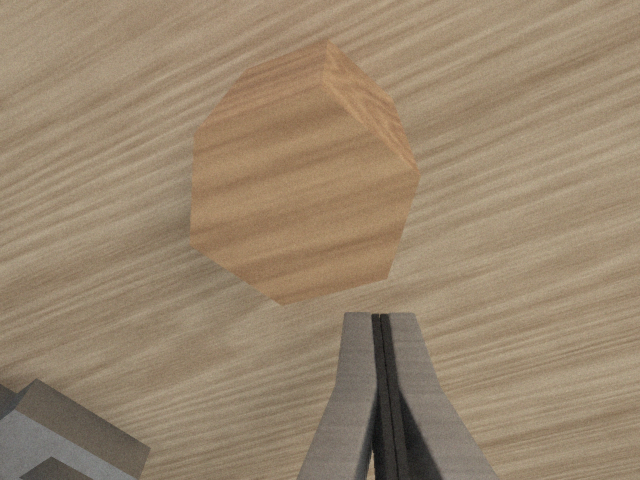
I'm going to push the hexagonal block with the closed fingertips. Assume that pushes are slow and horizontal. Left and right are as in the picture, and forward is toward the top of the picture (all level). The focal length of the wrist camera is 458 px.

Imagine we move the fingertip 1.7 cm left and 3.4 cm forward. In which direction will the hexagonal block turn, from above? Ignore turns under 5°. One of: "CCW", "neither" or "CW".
CW
